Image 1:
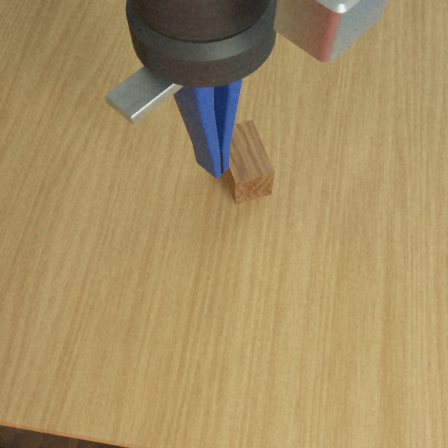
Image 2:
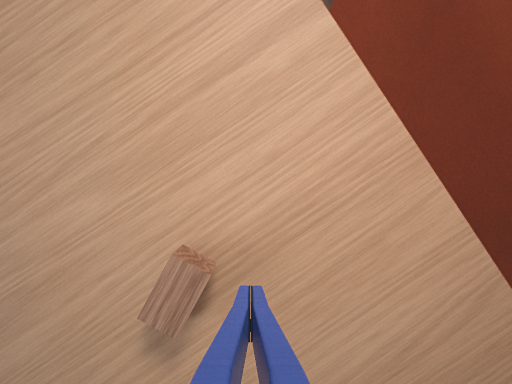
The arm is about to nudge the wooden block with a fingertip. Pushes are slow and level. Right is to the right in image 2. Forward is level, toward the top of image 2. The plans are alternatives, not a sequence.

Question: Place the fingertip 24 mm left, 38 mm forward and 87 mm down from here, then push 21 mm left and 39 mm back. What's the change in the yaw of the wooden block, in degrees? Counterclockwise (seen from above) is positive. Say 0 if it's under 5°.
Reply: 0

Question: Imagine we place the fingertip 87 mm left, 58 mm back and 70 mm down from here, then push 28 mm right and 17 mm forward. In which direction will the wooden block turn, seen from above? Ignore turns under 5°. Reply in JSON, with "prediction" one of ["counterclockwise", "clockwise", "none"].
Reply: {"prediction": "counterclockwise"}

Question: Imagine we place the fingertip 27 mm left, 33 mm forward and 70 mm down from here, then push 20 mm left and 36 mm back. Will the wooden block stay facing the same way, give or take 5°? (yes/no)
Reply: yes

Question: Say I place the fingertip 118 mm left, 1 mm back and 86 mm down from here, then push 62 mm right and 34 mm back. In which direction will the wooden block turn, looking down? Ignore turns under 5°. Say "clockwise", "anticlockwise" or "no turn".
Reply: anticlockwise

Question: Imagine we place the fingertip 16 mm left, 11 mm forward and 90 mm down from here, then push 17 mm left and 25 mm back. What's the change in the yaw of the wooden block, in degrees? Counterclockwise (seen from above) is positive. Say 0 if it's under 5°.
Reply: -17

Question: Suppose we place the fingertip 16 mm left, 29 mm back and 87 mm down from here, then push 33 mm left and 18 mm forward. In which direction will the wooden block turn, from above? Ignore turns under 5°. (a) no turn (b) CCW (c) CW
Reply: b

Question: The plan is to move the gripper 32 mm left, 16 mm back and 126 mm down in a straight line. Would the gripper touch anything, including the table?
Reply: Yes

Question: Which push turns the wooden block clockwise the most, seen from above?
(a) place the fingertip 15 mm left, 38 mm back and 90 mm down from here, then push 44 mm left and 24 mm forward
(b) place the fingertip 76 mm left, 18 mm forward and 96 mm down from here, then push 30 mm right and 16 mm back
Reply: (b)

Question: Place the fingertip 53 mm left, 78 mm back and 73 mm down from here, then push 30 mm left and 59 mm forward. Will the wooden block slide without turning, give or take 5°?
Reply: No.

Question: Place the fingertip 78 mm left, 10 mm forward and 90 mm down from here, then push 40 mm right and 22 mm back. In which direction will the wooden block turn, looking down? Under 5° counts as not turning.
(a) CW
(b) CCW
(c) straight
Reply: a

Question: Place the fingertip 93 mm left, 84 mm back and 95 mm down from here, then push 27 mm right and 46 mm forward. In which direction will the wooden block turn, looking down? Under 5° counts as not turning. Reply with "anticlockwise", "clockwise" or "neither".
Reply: neither

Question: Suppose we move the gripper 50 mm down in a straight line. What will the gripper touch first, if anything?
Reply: Nothing
